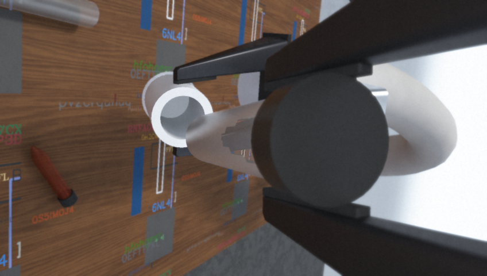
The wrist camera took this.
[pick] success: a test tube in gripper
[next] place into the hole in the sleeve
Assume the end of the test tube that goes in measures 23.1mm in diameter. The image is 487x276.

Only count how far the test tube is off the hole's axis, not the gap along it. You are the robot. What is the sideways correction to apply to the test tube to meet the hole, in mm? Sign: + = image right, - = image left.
-8 mm
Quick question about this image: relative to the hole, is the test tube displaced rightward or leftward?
It's displaced rightward.
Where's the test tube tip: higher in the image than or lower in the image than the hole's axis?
lower
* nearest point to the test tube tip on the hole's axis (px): (193, 132)
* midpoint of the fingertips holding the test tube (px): (268, 139)
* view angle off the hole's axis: 16°
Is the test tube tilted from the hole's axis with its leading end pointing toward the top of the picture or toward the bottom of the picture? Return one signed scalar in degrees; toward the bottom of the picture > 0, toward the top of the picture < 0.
+16
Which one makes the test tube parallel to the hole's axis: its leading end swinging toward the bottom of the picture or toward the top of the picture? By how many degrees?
up, 16°
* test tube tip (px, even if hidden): (208, 138)
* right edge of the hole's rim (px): (205, 116)
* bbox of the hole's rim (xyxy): [160, 95, 204, 139]
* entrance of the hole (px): (183, 117)
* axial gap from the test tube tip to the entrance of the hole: 31 mm
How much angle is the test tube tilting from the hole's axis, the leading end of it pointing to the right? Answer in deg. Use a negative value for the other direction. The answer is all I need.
-1
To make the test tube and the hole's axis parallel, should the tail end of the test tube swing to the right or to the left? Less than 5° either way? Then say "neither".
neither
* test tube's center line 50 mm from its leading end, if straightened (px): (238, 175)
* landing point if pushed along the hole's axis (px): (196, 122)
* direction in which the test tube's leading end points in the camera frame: [-0.30, 0.00, 0.95]
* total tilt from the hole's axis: 16°
